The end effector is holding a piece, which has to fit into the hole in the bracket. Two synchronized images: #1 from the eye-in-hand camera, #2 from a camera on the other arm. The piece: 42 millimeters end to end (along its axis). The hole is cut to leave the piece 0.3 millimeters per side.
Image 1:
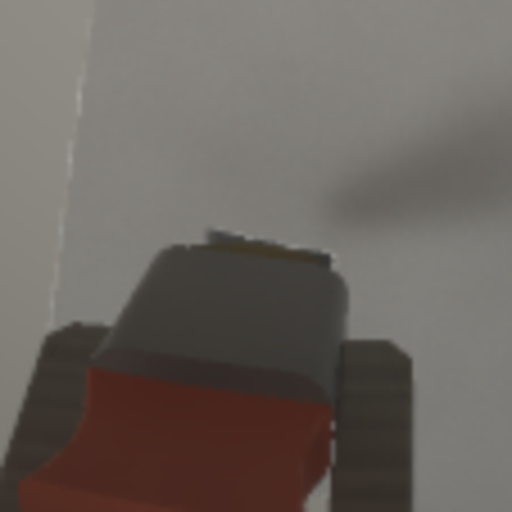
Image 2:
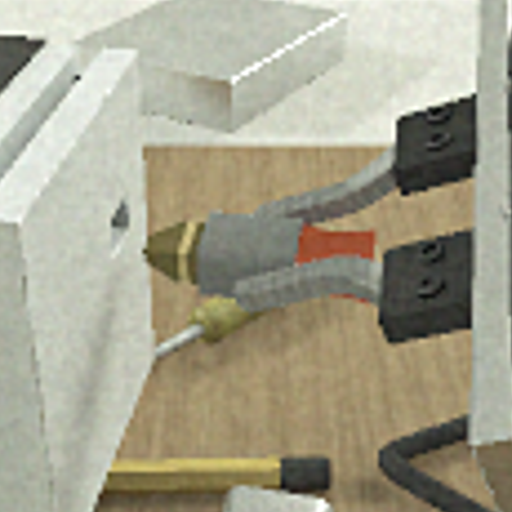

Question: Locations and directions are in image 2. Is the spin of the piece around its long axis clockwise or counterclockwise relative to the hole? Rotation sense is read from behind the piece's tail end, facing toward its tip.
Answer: counterclockwise

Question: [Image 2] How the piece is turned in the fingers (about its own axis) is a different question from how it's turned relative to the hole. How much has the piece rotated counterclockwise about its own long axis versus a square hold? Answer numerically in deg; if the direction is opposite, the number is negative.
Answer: -6

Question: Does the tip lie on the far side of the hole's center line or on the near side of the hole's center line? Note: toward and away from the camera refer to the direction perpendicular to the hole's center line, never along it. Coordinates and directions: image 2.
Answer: far side

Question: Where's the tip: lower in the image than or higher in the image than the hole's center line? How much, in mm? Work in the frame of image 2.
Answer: lower, 3.7 mm

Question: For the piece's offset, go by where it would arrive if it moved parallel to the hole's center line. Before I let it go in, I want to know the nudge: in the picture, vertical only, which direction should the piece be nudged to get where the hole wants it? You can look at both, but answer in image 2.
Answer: Up

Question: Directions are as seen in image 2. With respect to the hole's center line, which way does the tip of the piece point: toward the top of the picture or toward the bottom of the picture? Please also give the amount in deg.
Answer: 0°
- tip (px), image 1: [265, 257]
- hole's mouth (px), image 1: [265, 276]
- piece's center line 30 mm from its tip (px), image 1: [201, 439]
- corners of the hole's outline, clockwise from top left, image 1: [209, 230], [333, 256], [321, 319], [199, 293]
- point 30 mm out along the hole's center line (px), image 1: [212, 452]
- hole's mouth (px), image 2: [120, 226]
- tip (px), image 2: [146, 248]
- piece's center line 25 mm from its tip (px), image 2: [281, 259]
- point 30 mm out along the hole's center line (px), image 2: [283, 239]
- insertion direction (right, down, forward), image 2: [-0.99, -0.10, 0.12]
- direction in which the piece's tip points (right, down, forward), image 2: [-0.99, -0.09, 0.11]
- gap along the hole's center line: 4.6 mm
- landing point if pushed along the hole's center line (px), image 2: [121, 246]
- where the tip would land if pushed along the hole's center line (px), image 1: [272, 237]
